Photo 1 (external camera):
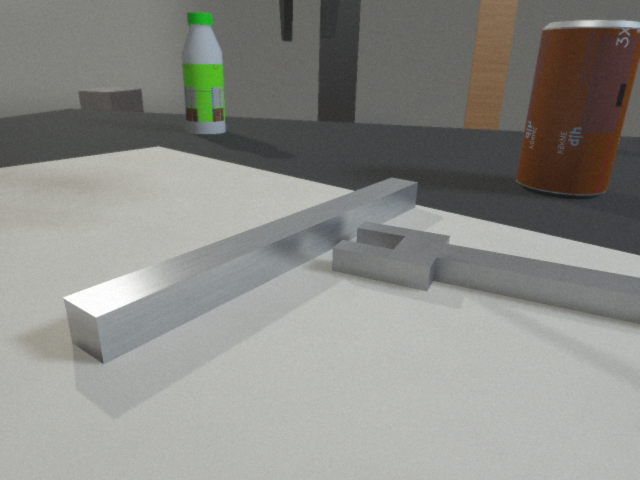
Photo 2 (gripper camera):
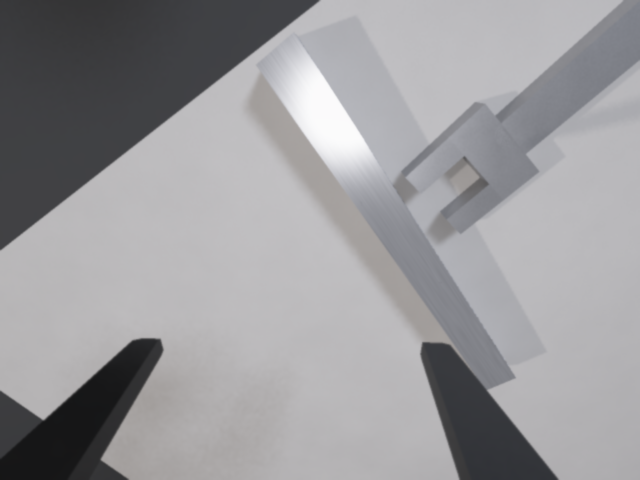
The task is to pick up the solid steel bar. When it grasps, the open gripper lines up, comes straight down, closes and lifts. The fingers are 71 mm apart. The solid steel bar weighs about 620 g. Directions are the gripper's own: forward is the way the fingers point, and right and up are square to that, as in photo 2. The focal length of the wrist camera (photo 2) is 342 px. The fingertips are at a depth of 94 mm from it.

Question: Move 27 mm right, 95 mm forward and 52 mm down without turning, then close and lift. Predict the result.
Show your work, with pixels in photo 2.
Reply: Open fingertips: (296, 297) and (417, 299)
Their height above the table: 8 mm
Way in: a finger hits the solid steel bar at (426, 305).
Answer: A finger hits the solid steel bar on the way in.

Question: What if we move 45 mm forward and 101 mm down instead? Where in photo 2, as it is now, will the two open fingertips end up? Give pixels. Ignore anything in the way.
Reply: (239, 429) and (375, 432)

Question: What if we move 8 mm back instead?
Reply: (148, 367) and (428, 371)

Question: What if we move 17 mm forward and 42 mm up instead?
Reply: (158, 177) and (425, 177)

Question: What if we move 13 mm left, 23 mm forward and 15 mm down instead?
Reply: (163, 329) and (362, 331)

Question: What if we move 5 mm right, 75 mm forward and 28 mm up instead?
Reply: (236, 173) and (399, 174)

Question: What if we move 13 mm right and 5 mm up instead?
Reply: (204, 331) and (471, 334)

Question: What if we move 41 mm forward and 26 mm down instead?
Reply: (218, 322) and (389, 324)
